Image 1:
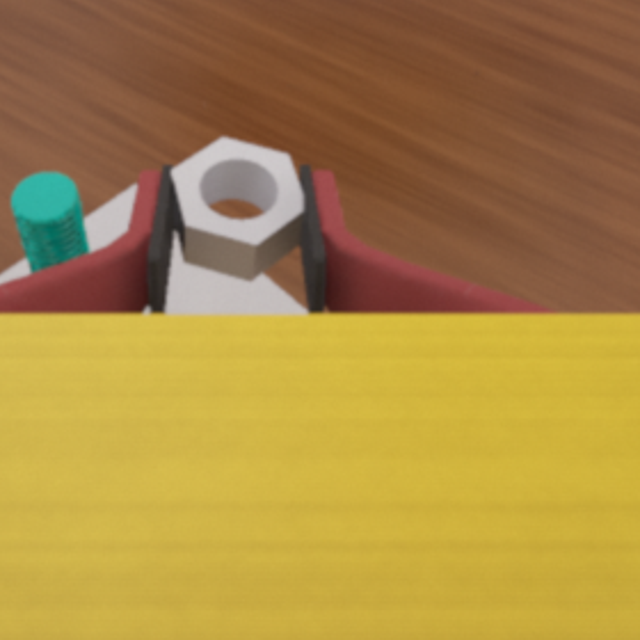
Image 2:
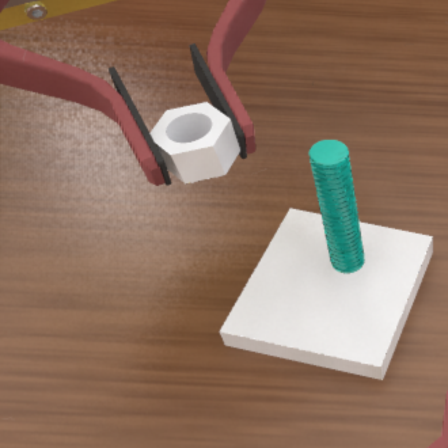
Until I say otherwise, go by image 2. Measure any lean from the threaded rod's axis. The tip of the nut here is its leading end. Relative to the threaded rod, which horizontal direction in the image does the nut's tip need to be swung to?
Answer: Left
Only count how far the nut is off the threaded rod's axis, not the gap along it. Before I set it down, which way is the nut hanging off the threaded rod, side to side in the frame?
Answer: Left
